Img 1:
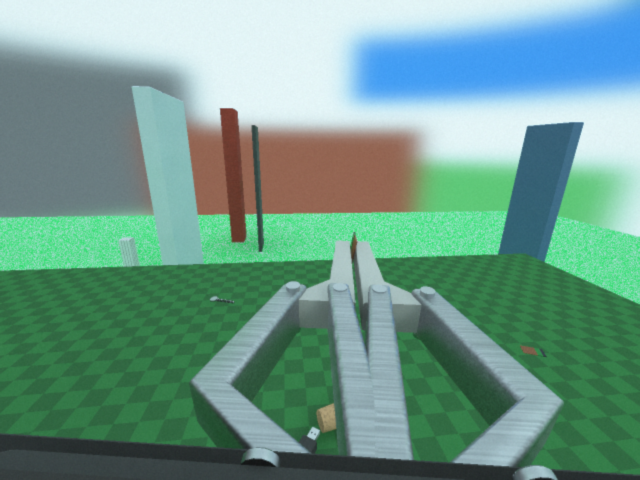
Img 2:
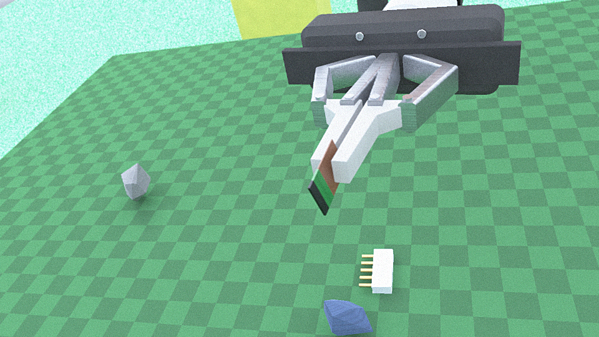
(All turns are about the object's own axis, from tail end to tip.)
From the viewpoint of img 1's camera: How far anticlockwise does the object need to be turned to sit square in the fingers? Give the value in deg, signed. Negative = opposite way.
+10

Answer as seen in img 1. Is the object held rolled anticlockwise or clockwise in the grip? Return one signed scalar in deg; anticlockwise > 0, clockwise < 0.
-10

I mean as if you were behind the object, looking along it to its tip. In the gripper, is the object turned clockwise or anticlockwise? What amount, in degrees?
10° clockwise
